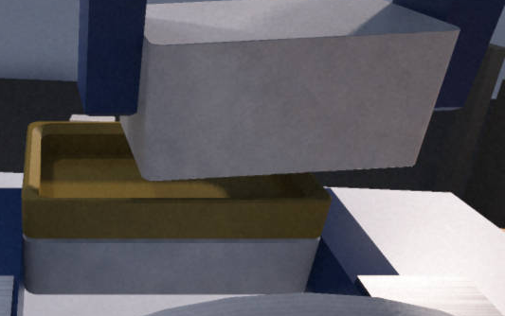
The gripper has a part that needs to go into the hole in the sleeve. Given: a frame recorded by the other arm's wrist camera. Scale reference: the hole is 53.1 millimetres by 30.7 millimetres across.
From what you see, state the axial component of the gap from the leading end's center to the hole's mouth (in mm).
5.8 mm
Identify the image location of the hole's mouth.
(161,155)
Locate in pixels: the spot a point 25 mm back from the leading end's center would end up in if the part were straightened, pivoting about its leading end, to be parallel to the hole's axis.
(277,17)
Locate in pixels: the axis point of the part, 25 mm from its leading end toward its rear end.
(272,17)
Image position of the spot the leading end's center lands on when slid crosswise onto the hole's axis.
(164,131)
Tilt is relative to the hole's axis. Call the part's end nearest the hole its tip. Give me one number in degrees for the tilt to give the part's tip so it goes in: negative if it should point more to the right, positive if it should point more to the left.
+2°
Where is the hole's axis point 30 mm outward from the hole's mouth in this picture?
(177,16)
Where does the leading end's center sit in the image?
(252,139)
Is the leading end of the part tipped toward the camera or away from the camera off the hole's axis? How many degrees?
Away, 1°
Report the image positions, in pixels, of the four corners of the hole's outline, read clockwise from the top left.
(41,126), (259,126), (312,192), (38,192)
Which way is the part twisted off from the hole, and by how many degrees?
Counterclockwise, 3°
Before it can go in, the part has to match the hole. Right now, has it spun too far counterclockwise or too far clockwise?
counterclockwise
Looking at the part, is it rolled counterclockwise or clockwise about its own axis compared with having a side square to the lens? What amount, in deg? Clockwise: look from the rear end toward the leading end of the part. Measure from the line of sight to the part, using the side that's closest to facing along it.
Counterclockwise, 25°
